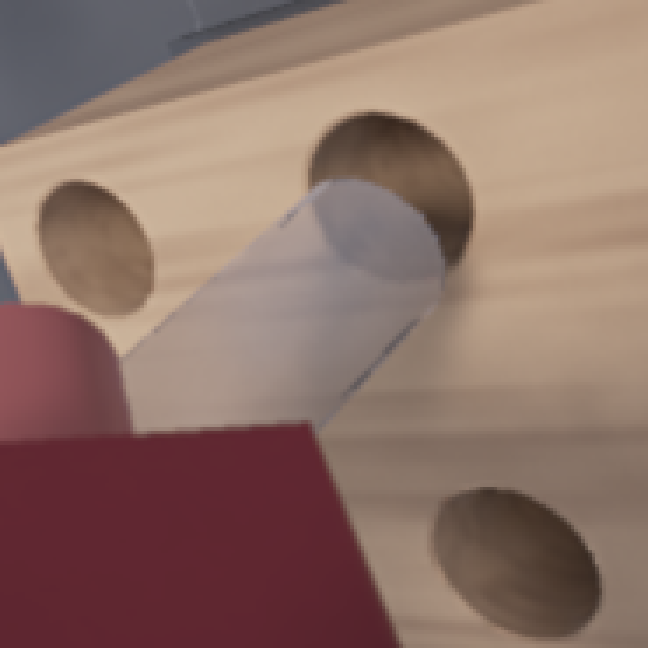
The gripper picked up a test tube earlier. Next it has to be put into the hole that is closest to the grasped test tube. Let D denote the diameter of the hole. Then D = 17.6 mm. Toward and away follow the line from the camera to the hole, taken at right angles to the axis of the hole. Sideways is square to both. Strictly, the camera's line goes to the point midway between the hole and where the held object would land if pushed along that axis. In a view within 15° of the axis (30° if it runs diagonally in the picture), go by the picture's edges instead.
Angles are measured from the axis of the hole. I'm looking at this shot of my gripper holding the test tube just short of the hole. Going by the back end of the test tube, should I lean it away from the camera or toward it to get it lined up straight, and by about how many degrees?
Toward the camera, 8°
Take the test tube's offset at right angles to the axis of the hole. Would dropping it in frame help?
No
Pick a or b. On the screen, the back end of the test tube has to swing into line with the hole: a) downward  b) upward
b
